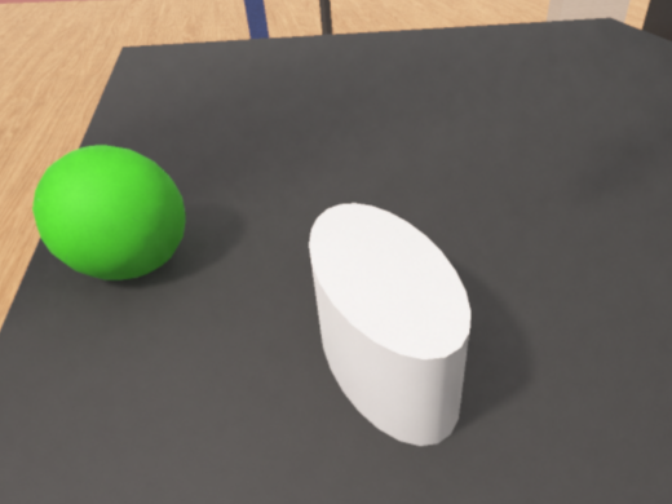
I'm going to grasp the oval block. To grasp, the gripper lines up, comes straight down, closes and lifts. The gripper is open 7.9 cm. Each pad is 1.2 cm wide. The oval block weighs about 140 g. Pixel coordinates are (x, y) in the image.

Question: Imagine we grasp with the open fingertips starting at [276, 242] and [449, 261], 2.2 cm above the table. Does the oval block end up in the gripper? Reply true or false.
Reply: false
